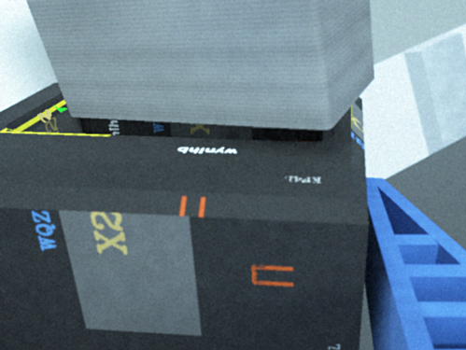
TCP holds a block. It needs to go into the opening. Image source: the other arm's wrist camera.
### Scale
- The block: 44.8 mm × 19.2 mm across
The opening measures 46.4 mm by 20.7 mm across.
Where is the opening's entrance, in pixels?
(184, 111)
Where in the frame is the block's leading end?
(218, 98)
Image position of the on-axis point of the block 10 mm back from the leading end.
(203, 33)
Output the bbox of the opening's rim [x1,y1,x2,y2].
[15, 90, 327, 137]
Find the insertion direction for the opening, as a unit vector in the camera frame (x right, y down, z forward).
[0.00, 0.88, 0.48]
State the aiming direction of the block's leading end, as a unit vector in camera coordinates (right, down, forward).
[0.14, 0.83, 0.54]
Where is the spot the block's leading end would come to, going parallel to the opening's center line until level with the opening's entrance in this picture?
(220, 120)
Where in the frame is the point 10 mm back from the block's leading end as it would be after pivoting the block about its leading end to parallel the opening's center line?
(214, 31)
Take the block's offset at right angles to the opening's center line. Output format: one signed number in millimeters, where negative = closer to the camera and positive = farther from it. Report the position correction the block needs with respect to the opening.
5.7
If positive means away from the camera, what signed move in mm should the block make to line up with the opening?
+5.7 mm
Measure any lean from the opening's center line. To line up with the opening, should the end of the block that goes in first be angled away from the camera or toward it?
toward
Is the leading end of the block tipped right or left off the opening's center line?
Right
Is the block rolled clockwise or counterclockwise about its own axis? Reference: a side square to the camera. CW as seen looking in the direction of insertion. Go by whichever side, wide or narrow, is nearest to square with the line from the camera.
Clockwise
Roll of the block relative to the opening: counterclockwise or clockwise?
Clockwise
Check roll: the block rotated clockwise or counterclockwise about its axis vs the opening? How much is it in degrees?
Clockwise, 19°
